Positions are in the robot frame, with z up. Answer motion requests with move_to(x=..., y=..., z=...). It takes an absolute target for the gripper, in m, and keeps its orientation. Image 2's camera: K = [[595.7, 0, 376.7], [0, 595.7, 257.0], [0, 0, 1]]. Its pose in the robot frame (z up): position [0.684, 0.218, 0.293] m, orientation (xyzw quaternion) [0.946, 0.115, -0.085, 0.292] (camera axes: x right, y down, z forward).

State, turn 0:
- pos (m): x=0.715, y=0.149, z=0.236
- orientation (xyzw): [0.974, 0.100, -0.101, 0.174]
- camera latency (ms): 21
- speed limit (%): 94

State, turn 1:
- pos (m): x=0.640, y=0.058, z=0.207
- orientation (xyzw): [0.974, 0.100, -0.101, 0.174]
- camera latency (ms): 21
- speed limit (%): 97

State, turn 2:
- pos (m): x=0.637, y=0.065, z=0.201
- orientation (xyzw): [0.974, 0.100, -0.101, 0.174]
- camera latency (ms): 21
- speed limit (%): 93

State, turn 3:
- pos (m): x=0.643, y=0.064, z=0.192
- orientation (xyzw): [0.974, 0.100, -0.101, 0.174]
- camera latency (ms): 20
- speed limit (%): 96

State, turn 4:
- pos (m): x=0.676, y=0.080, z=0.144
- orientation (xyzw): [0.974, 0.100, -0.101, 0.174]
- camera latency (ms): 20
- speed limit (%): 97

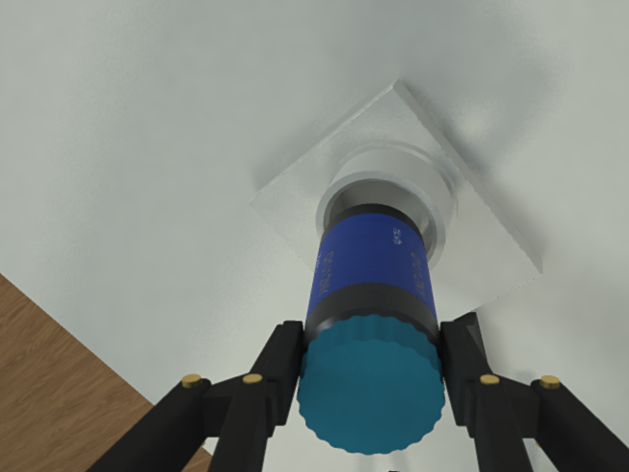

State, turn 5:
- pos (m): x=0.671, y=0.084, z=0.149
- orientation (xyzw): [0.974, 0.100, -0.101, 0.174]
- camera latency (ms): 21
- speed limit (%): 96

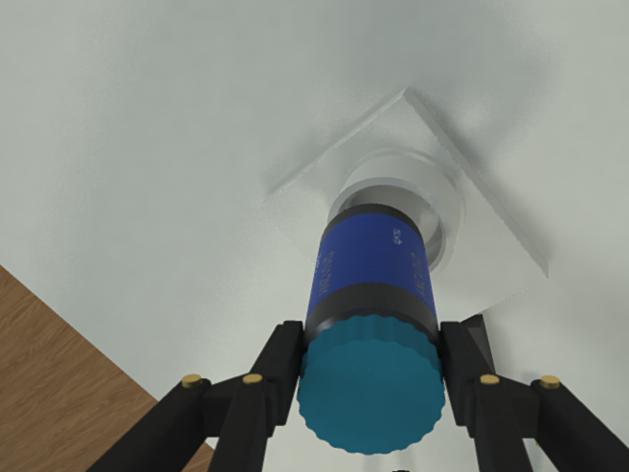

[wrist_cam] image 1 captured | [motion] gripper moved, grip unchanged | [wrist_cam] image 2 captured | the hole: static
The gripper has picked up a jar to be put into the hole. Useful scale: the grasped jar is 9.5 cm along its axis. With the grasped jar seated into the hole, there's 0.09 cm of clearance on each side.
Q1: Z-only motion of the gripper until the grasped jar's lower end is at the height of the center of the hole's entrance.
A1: move_to(x=0.671, y=0.084, z=0.137)
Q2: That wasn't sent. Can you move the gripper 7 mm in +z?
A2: move_to(x=0.671, y=0.084, z=0.156)
